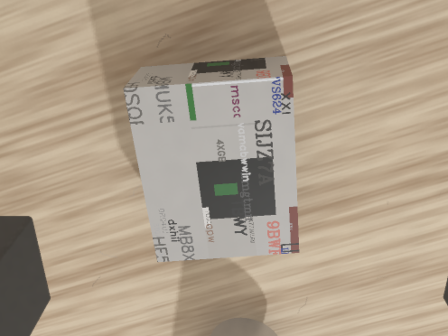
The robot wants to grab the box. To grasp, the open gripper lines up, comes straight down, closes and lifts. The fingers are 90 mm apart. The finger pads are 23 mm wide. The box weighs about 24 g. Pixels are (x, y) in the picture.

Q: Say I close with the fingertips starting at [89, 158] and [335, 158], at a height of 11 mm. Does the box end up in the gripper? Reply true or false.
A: true
